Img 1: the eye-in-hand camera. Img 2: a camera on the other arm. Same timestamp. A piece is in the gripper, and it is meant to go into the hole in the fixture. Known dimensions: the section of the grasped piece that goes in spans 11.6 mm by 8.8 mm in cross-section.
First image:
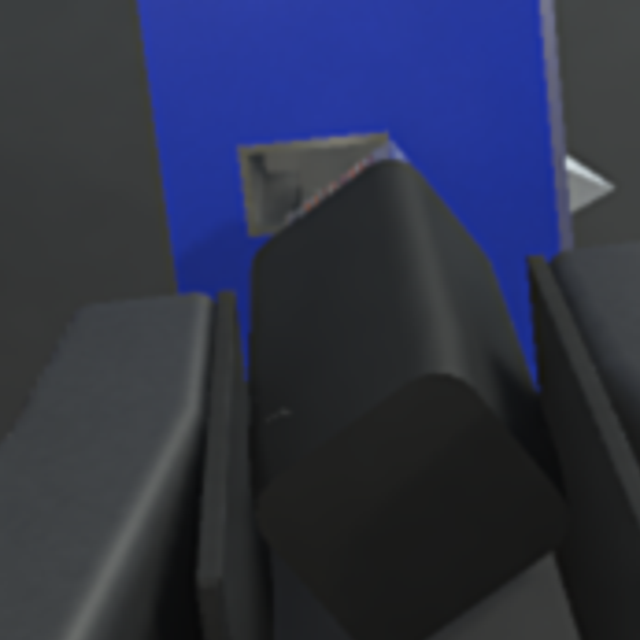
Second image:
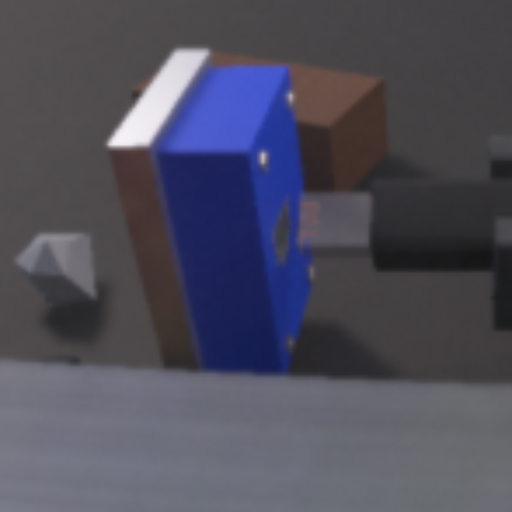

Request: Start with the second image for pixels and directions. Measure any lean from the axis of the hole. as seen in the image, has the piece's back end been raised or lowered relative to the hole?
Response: it's been raised.

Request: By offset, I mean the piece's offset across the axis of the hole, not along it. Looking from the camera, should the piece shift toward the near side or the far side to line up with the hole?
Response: Near side

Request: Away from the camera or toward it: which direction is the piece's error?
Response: Away from the camera.

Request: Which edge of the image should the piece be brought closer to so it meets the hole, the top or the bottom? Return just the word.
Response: bottom

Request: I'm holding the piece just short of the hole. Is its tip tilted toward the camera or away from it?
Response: Toward the camera.

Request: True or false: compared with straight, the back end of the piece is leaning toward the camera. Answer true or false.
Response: false

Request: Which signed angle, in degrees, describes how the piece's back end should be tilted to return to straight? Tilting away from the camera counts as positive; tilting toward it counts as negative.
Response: -3°
